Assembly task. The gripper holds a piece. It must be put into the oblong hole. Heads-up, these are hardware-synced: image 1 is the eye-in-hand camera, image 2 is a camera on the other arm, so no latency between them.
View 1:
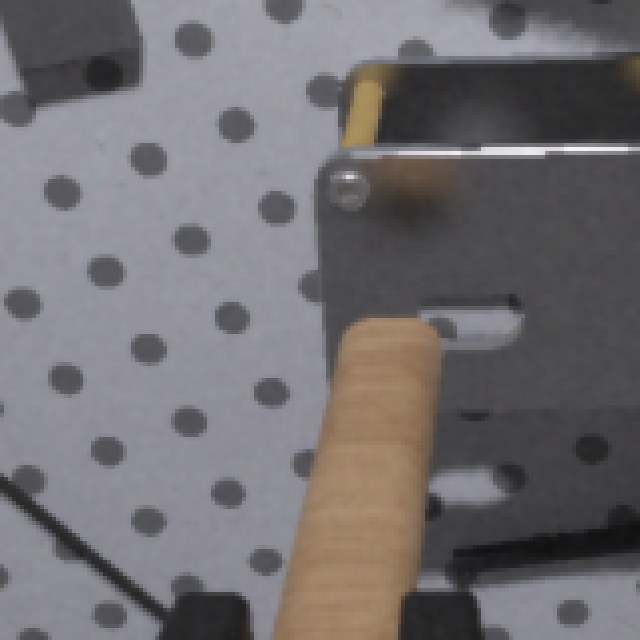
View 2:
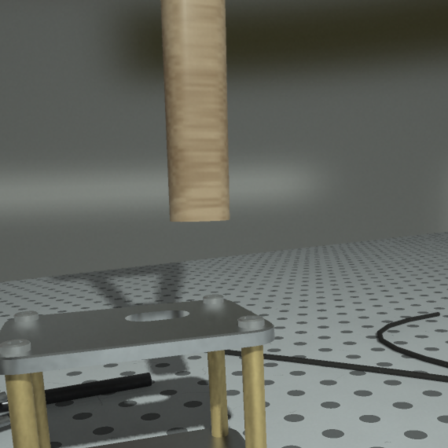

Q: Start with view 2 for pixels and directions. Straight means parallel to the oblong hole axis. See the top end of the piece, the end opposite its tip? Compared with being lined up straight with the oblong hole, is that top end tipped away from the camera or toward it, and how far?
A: Toward the camera, 2 degrees.
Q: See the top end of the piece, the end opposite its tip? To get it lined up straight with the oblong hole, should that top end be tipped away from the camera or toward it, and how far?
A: Away from the camera, 2 degrees.
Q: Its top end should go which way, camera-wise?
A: Away from the camera.
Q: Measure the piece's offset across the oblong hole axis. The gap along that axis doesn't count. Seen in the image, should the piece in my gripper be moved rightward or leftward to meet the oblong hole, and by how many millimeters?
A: Leftward, 11.8 mm
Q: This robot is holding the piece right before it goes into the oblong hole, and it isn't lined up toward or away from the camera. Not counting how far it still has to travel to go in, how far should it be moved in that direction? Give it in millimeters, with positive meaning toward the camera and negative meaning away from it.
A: -6.1 mm
